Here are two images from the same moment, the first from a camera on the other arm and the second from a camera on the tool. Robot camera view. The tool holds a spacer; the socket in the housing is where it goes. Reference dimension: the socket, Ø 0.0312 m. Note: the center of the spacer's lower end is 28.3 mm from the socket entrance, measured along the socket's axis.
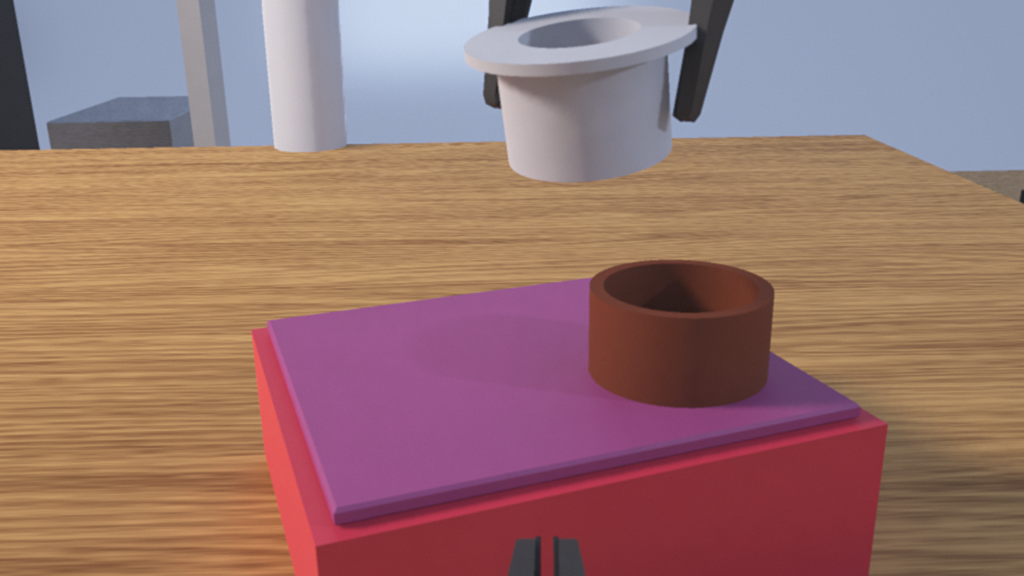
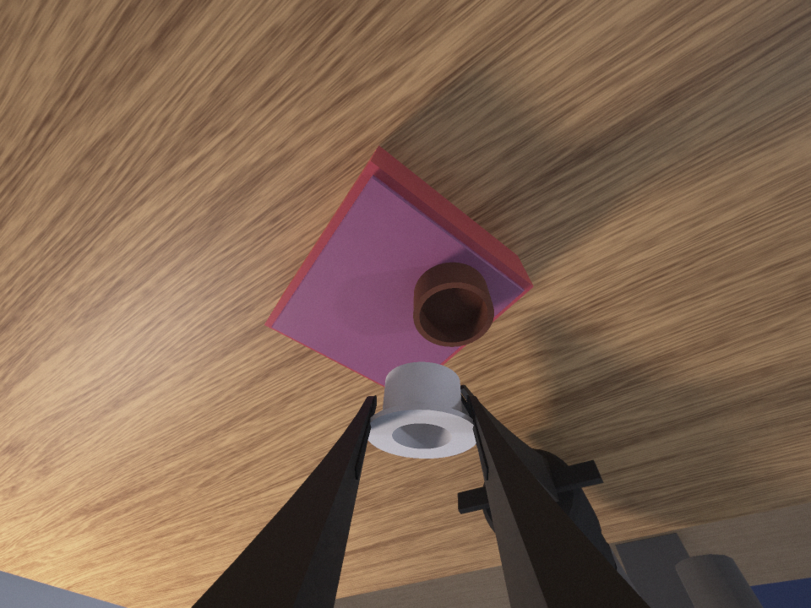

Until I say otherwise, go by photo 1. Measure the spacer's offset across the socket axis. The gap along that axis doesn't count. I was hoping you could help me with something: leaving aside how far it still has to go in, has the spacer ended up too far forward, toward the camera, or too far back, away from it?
forward
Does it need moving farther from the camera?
Yes.
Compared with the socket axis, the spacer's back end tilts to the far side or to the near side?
near side
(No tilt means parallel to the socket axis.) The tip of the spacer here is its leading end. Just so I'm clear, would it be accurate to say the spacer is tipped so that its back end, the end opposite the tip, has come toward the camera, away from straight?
Yes
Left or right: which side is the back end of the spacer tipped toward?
Left
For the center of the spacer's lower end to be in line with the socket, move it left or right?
right
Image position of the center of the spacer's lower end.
(589, 151)
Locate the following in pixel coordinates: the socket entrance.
(680, 286)
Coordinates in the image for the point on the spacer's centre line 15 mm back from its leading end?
(582, 73)
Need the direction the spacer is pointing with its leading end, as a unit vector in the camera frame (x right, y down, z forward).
[0.12, 0.88, 0.45]
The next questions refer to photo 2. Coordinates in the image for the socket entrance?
(453, 316)
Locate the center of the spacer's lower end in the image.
(422, 383)
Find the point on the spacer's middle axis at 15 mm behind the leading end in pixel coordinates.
(422, 417)
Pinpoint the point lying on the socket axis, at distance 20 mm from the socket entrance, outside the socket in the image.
(457, 346)
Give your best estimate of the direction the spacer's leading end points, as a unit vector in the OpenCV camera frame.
[0.04, -0.71, 0.70]
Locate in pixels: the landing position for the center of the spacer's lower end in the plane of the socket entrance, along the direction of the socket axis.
(422, 338)
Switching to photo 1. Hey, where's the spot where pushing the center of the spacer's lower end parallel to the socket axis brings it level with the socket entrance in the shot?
(587, 293)
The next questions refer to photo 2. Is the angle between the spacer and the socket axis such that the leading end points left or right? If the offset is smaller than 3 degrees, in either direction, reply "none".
none
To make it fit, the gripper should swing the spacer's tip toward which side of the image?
Left
